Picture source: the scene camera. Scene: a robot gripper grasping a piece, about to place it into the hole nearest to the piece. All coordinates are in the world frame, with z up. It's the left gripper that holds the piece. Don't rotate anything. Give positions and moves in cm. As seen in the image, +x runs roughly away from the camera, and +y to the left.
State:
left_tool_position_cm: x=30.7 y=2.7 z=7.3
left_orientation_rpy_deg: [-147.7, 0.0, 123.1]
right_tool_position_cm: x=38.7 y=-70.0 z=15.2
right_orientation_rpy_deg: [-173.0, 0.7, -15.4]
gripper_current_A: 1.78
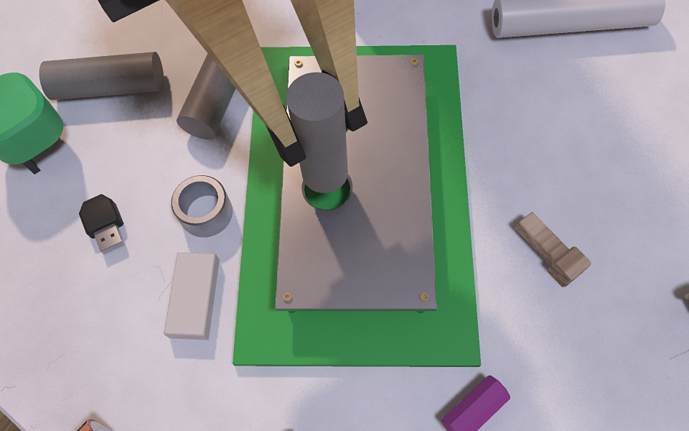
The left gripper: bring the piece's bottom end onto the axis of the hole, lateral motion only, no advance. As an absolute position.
x=30.5 y=2.7 z=7.3
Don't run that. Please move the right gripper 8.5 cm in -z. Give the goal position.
x=38.7 y=-70.0 z=6.7
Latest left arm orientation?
[-147.7, 0.0, 123.1]
